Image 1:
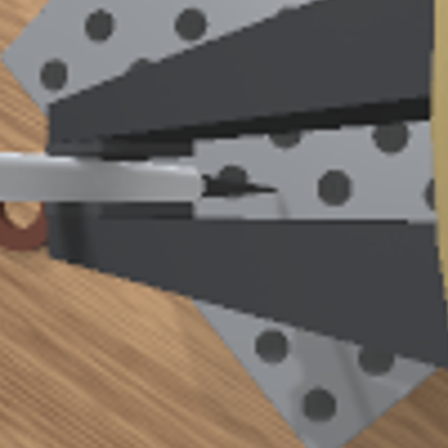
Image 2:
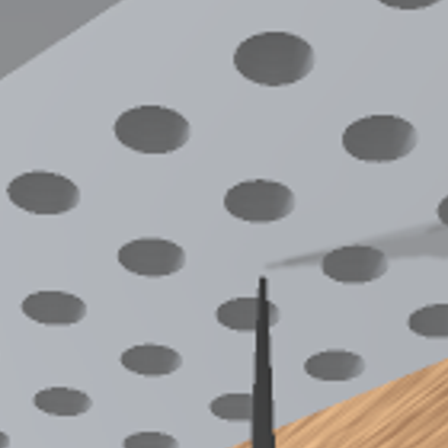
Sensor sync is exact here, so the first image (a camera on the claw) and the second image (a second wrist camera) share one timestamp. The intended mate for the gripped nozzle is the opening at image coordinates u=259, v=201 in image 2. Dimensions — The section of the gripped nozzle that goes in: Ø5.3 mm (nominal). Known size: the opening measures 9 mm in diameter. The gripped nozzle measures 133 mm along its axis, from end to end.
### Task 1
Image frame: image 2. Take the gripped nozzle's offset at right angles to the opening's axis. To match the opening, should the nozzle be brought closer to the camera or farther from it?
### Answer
Closer
